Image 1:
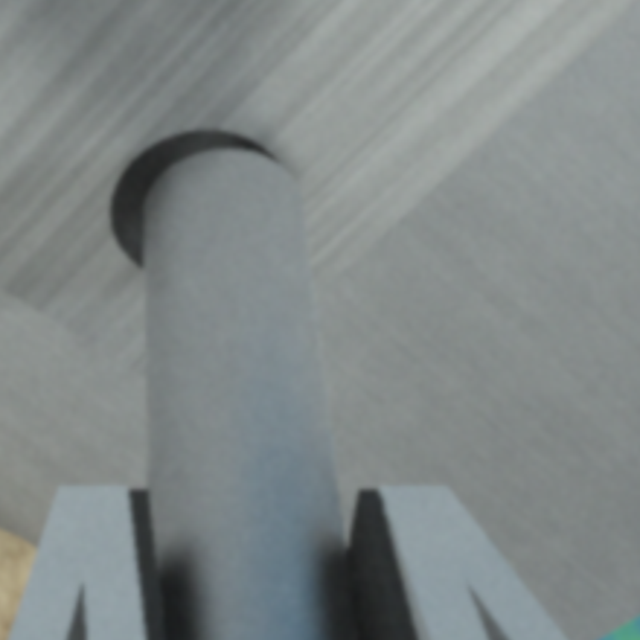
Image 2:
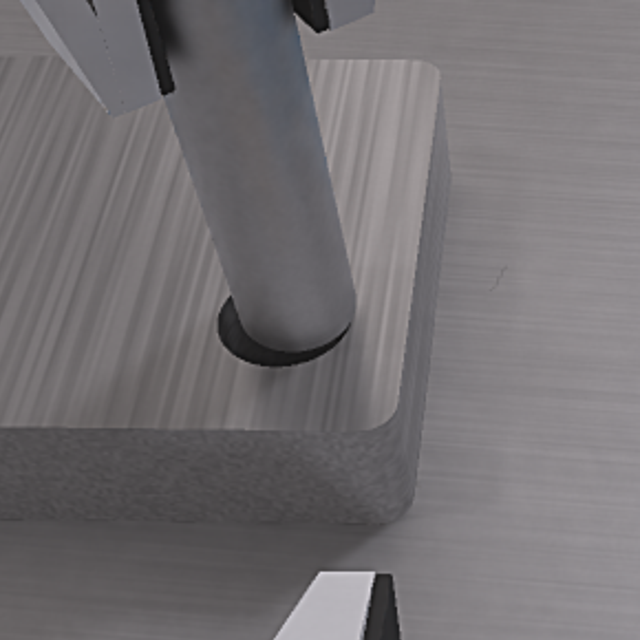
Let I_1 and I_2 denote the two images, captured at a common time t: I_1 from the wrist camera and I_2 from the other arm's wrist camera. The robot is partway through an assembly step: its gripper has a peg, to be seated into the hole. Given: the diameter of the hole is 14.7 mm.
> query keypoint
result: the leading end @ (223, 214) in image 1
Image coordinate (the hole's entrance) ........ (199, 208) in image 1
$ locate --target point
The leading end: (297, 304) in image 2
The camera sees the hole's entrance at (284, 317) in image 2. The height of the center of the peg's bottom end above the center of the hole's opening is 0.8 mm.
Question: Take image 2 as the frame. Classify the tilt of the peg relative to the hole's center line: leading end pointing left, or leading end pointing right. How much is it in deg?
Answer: right, 1°

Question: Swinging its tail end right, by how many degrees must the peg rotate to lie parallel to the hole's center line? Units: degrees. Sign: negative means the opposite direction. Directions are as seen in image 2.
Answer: 1

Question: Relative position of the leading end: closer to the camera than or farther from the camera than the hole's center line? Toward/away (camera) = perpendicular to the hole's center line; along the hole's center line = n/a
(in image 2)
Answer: farther

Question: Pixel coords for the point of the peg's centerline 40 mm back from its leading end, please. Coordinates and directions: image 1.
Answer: (249, 605)

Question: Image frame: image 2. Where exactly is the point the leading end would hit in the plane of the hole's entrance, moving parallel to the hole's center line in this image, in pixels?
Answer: (299, 310)

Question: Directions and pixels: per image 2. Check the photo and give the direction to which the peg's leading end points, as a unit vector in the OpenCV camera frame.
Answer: [-0.01, 0.50, 0.87]

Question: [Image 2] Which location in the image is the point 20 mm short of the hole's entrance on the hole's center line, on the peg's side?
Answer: (247, 171)

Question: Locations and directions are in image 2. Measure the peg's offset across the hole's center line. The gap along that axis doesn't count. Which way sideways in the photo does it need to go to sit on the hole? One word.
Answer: left

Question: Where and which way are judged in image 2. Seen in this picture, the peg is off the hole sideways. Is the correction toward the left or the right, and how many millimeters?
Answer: Toward the left, 1.7 mm

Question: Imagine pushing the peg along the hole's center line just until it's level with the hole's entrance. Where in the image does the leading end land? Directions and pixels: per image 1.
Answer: (222, 208)

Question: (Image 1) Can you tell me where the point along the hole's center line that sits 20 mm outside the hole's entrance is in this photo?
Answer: (226, 360)

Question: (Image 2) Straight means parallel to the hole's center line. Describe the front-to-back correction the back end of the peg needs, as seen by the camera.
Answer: Leaning away from the camera

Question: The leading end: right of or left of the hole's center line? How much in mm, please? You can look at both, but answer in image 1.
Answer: right, 1.8 mm

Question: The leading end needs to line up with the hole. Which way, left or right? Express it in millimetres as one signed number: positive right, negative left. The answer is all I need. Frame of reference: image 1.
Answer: -1.8
